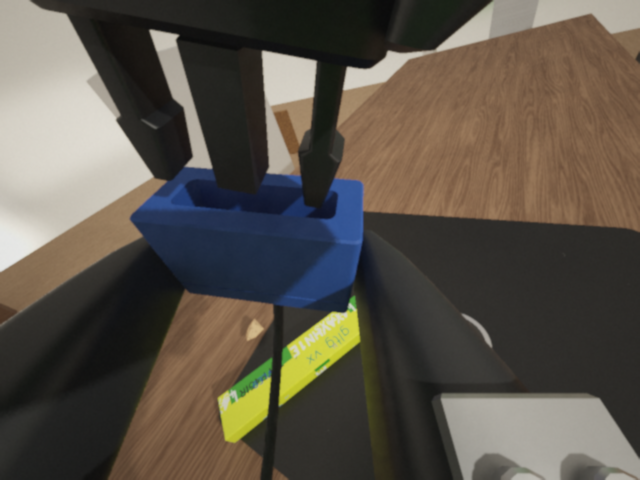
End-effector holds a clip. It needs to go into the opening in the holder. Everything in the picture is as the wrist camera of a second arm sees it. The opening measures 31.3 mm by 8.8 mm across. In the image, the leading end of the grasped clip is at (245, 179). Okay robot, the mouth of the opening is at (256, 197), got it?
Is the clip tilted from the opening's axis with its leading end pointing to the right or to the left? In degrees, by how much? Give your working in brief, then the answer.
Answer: Leading end at (245, 179)
20 mm back along its center line: (219, 15)
If it were straight, that would be at (201, 12)
The difference has a component of 16.5 px to the right
At about 10.23 px/mm, that's 16.5 / 10.23 = 1.6 mm
Its back end leans asin(1.6 / 20) = 5° that way, so its leading end points to the left
So: 5° left
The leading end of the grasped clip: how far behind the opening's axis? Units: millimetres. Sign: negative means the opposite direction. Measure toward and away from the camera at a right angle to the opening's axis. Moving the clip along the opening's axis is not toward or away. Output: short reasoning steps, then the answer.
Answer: Leading end at (245, 179), opening at (256, 197)
Gap along the axis ≈ 5.4 mm
Pushed straight in, it lands at (252, 204)
Its miss has a component of 6.2 px toward the viewer
Scale that way ≈ 3.16 px/mm
Offset = 6.2 / 3.16 = 2.0 mm
So: -2.0
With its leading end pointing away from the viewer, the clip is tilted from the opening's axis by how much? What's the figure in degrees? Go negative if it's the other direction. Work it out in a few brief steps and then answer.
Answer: If it were straight, the clip would be seen about 59° from end-on
It's seen about 53° from end-on
Its back end leans 59 - 53 = 6° toward the viewer, so its leading end points away from the viewer
So: +6
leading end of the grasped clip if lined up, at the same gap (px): (249, 172)
